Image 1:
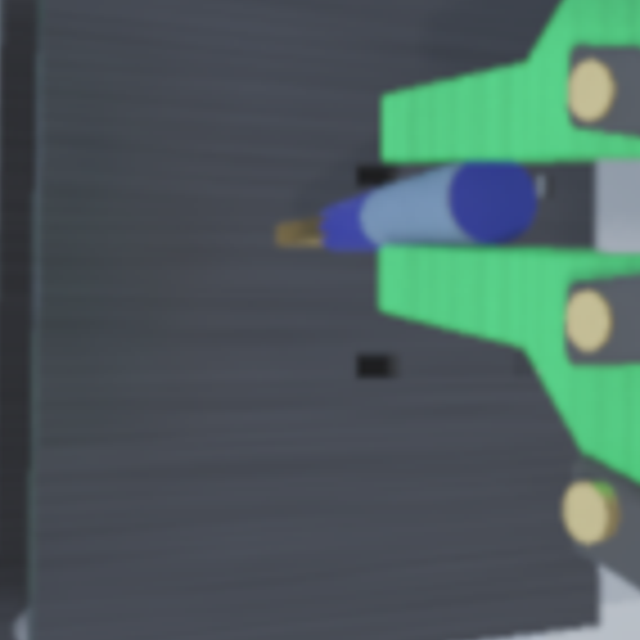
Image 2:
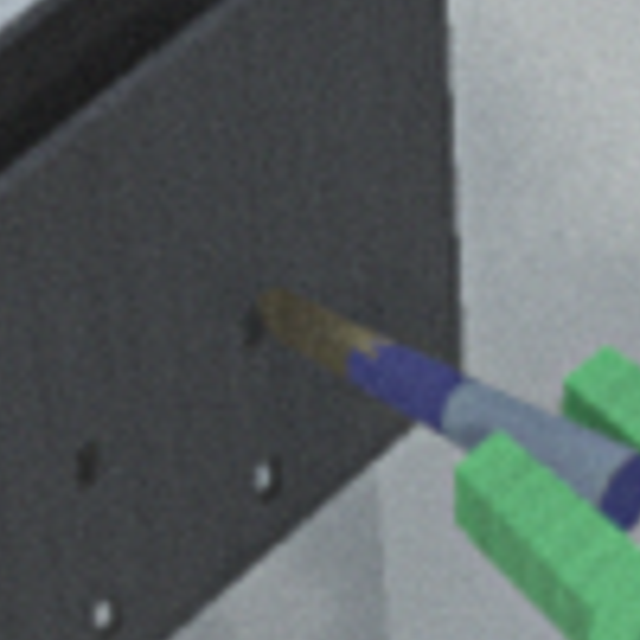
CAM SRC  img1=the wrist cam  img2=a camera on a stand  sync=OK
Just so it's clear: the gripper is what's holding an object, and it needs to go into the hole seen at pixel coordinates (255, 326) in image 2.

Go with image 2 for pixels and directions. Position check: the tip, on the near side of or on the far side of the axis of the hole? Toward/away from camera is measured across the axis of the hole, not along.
near side
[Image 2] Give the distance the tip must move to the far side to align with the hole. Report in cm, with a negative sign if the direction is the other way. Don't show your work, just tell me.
2.05
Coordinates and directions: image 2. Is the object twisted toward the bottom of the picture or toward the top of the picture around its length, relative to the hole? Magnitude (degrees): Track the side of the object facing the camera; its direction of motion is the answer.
Hard to tell from this view: probably between 8 degrees up and 20 degrees down. I'd look again from closer, or from another side.
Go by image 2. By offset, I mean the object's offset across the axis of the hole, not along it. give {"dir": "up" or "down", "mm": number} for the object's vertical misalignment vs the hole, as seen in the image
{"dir": "up", "mm": 2.2}
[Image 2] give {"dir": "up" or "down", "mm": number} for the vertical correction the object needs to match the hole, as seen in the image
{"dir": "down", "mm": 2.2}
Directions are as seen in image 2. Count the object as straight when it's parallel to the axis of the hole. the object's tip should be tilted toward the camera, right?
yes
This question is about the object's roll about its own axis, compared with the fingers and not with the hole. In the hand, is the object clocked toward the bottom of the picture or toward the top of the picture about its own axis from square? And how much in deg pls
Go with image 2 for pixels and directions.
Unclear from this view: somewhere between 3 degrees up and 25 degrees down. I'd look again from closer, or from another side.
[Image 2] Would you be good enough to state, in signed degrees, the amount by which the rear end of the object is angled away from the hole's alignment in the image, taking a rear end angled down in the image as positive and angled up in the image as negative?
-5°
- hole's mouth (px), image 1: (377, 176)
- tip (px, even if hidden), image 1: (290, 236)
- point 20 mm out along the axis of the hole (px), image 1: (473, 164)
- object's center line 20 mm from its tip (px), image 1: (368, 222)
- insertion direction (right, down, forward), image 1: [-0.56, 0.06, 0.83]
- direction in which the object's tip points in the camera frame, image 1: [-0.45, 0.09, 0.89]
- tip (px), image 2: (263, 305)
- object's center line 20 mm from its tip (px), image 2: (420, 388)
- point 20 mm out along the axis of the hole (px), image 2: (402, 426)
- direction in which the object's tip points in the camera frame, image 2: [-0.79, -0.41, 0.46]
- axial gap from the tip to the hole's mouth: 1.08 cm
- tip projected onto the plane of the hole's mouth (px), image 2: (182, 250)
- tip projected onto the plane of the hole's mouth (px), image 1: (244, 240)
